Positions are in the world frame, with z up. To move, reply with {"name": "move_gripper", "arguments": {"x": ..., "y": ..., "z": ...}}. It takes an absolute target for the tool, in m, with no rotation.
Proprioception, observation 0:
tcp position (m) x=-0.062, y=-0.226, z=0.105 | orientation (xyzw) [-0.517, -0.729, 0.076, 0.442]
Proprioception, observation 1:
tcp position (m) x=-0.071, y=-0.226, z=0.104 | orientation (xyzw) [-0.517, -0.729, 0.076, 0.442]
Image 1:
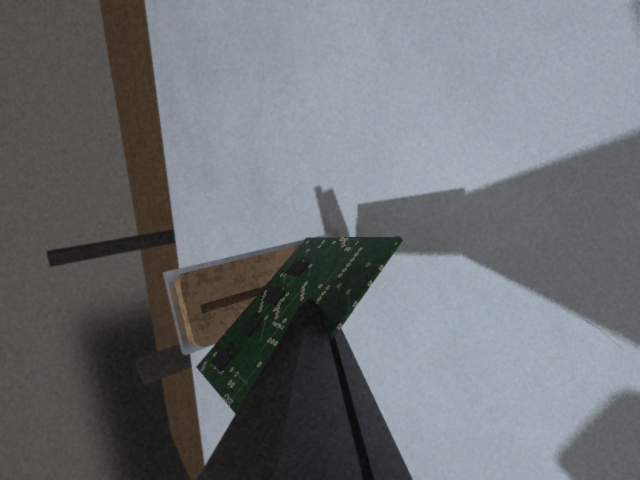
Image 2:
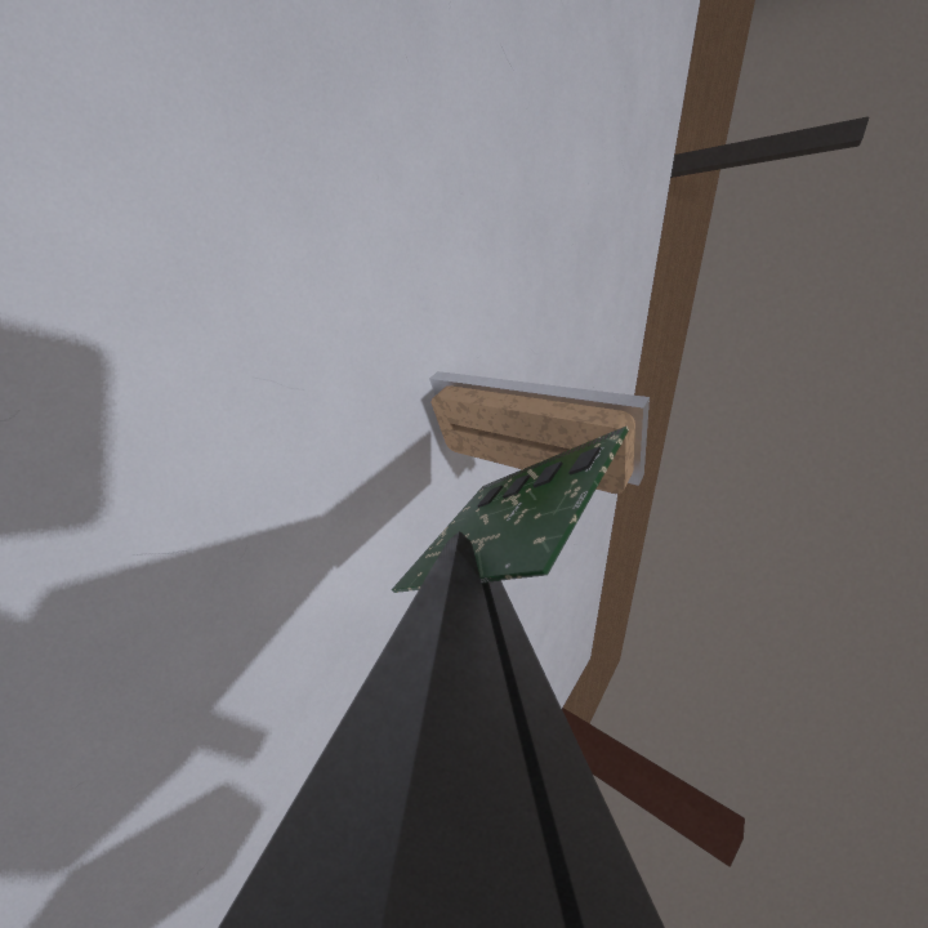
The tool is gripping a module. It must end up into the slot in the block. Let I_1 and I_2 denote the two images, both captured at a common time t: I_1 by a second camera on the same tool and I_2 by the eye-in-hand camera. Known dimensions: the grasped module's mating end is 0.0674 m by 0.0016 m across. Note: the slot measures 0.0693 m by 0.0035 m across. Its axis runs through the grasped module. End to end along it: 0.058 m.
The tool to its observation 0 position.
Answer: {"name": "move_gripper", "arguments": {"x": -0.062, "y": -0.226, "z": 0.105}}
